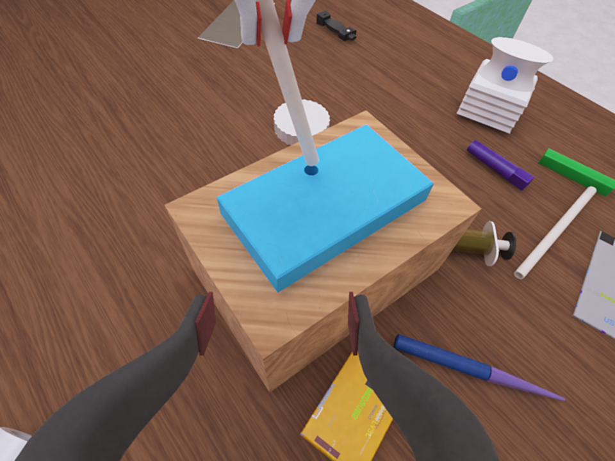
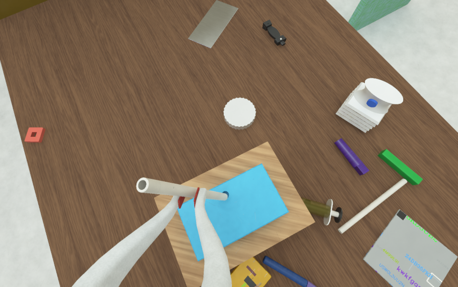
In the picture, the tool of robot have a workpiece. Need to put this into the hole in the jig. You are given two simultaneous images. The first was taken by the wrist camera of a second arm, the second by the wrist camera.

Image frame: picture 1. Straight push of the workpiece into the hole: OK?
No. Swing the workpiece's top 15° right and 5° to the far side, pivoting on its leading end. Move the workpiece 3.1 mm to the far side. Then guide it straight in.

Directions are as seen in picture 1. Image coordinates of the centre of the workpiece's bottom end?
[312, 160]

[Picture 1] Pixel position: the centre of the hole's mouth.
[311, 170]

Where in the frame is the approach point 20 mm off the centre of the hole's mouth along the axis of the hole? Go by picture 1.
[313, 145]

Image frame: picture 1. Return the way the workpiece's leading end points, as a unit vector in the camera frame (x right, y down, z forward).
[0.21, 0.48, 0.85]

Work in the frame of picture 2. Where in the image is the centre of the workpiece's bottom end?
[224, 196]

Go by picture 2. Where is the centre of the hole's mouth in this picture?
[225, 194]

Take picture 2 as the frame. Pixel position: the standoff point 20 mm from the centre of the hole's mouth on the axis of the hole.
[224, 193]

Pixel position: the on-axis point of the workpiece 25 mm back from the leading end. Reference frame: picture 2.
[216, 195]

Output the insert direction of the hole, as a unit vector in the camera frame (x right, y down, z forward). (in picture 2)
[0.03, 0.31, 0.95]

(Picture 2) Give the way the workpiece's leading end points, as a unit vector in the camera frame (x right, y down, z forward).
[0.30, 0.28, 0.91]

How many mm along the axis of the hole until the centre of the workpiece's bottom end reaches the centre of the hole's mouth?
11.3 mm

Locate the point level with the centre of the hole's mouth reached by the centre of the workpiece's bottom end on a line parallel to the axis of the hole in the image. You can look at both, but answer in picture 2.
[224, 197]

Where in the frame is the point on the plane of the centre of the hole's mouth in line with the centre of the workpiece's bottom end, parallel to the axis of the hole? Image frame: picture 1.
[311, 173]
